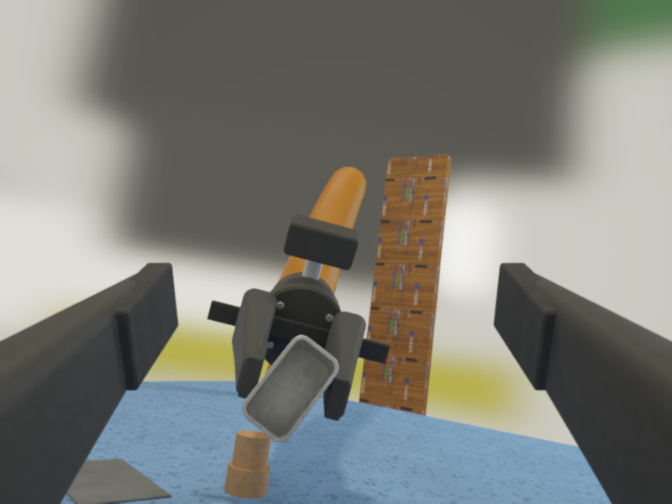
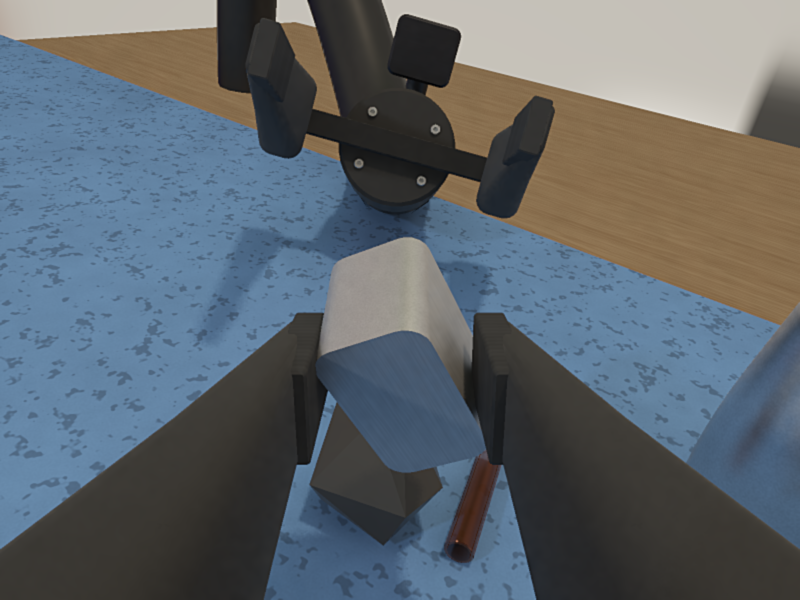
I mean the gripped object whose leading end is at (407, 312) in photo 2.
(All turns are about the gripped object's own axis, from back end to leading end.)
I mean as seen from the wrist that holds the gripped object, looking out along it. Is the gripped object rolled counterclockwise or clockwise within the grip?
Counterclockwise
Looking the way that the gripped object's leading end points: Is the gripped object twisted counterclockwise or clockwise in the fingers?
Counterclockwise
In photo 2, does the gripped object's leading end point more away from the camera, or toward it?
Away
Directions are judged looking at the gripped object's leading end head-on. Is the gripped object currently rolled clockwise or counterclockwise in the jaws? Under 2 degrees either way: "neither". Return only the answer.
Clockwise
